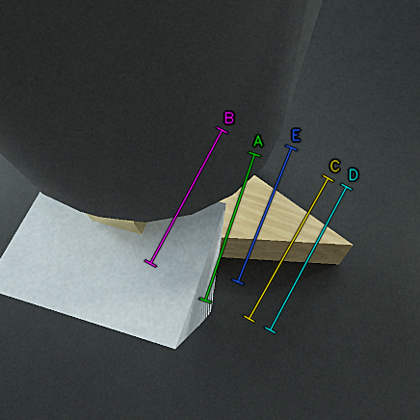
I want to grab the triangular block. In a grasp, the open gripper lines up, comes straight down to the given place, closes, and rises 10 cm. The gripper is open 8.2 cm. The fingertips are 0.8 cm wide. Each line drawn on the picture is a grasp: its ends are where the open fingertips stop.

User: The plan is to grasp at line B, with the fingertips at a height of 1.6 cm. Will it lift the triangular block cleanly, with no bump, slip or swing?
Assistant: No.
